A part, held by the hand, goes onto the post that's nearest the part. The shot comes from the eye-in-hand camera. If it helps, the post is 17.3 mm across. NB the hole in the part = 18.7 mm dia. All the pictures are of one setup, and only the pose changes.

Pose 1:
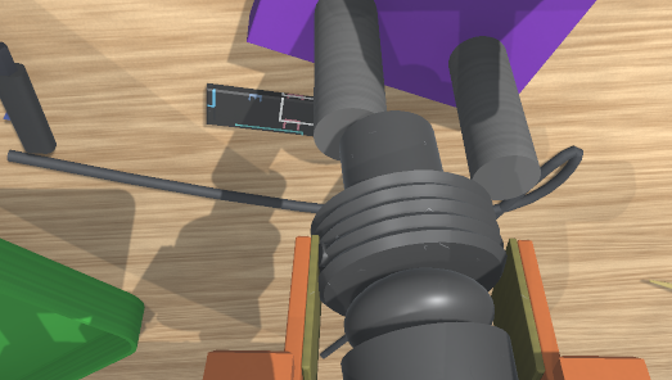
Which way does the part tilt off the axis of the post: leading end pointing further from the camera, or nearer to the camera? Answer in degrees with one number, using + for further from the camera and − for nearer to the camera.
-5
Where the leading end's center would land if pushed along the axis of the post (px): (386, 137)
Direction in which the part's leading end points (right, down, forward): [-0.12, -0.85, 0.51]

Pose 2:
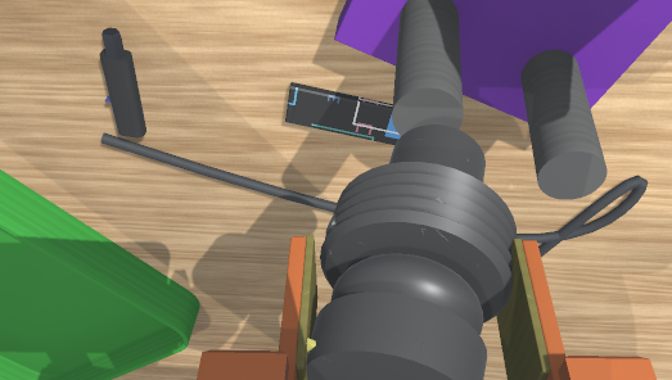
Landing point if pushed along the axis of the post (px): (438, 130)
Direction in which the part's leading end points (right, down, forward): [0.23, -0.73, 0.65]

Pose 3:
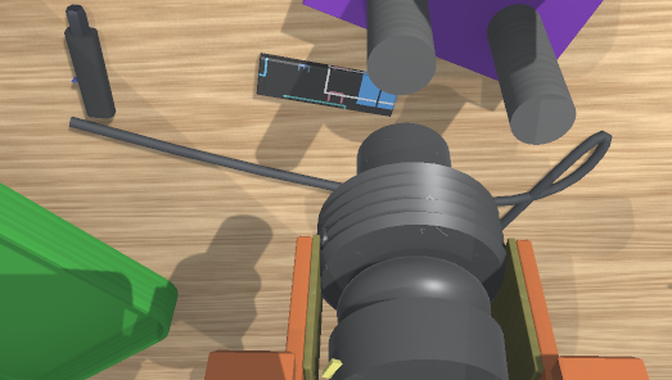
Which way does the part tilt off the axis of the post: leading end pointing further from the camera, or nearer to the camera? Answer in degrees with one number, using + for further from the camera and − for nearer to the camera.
0
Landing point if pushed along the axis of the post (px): (399, 99)
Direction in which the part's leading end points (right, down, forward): [0.01, -0.75, 0.66]

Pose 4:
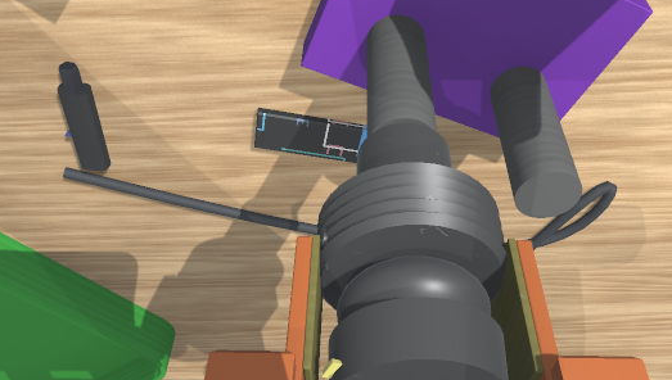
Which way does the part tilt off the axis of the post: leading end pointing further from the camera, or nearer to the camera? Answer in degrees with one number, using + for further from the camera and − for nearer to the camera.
0
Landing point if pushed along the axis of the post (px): (402, 146)
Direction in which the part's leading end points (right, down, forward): [0.01, -0.75, 0.66]

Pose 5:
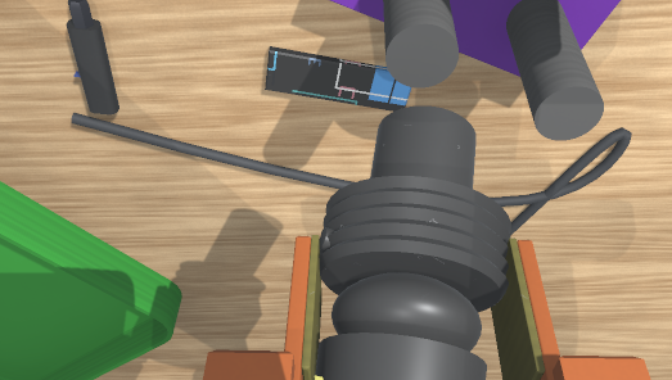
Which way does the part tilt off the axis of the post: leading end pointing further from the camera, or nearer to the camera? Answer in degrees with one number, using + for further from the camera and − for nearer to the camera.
-14
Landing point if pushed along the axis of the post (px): (420, 83)
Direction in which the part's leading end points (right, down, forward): [0.14, -0.89, 0.43]

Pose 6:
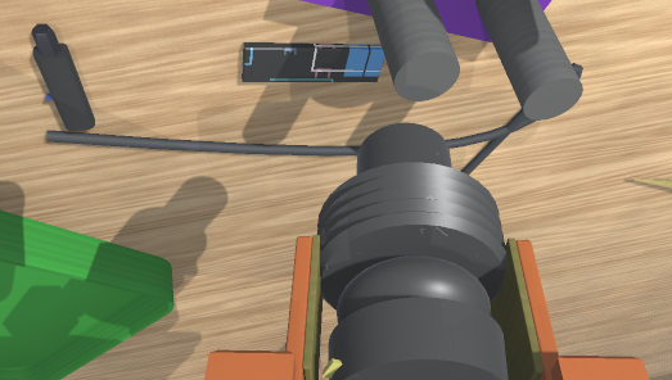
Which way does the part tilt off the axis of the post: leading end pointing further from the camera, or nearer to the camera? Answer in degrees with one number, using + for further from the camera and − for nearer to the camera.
14
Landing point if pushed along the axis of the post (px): (382, 87)
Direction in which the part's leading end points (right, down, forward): [0.01, -0.75, 0.66]

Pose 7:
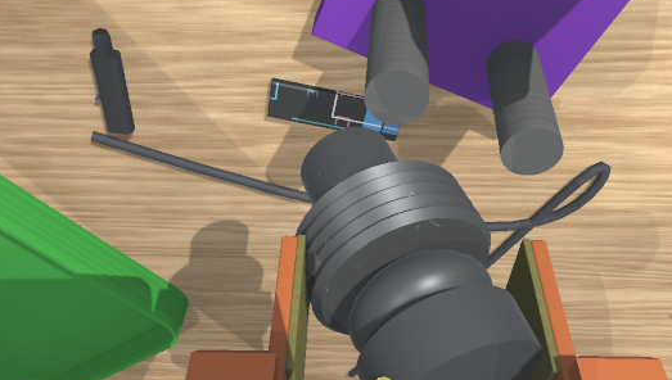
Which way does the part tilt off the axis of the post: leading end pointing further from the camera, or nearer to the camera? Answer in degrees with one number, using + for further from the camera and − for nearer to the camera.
-1
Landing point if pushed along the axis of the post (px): (352, 96)
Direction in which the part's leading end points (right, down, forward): [-0.34, -0.70, 0.62]

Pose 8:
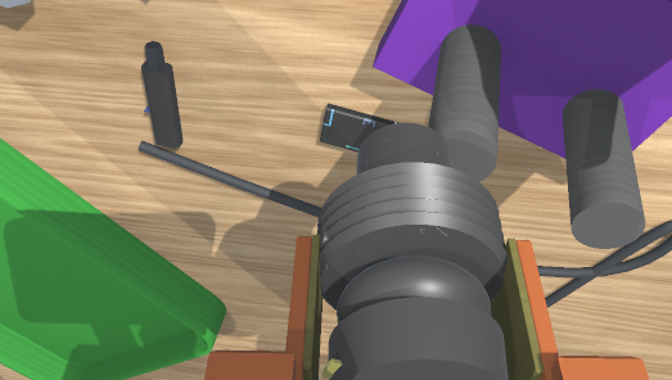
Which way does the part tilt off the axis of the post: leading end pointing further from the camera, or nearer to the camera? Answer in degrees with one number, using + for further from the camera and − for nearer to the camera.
0
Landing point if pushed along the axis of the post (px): (404, 150)
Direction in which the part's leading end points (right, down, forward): [0.01, -0.75, 0.66]
